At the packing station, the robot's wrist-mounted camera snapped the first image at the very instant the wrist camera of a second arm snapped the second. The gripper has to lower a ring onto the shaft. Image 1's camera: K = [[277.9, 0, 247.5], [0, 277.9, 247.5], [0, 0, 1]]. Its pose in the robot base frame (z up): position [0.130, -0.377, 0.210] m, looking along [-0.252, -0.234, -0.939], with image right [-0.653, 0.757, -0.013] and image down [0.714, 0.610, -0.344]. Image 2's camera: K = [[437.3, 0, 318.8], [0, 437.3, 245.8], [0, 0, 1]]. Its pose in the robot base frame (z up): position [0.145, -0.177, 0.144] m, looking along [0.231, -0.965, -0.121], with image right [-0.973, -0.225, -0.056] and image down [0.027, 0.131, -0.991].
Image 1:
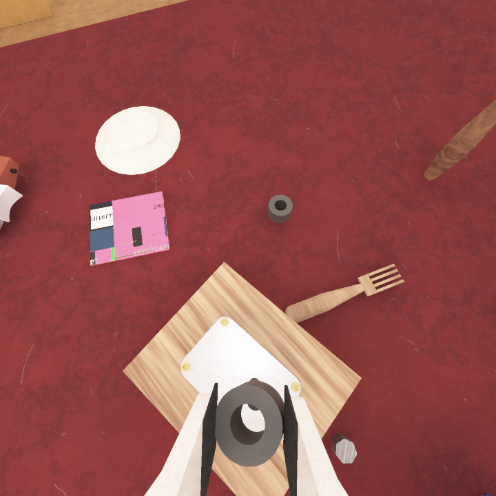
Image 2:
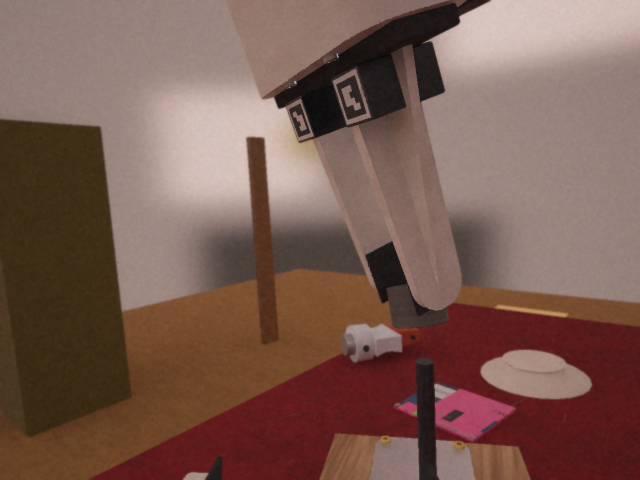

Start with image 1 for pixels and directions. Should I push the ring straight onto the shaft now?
Not yet. Swing the ring's tail end 11 degrees right, pivoting on its leading end. Move the ring 0.19 cm up in the image. Then guide it straight on.
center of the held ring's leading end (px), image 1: (256, 413)
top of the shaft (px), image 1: (255, 400)
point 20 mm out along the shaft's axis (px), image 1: (256, 409)
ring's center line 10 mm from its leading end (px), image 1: (251, 419)
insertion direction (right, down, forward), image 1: [0.01, 0.34, 0.94]
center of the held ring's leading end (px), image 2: (420, 323)
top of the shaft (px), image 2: (424, 361)
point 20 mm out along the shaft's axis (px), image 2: (423, 316)
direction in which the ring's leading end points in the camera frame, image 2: [0.14, 0.99, -0.05]
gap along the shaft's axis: 1.72 cm
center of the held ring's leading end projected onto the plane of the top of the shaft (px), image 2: (421, 362)
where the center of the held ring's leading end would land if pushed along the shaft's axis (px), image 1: (255, 405)
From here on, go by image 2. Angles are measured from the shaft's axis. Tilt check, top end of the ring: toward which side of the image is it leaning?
Left
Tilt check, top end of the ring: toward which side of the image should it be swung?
Right
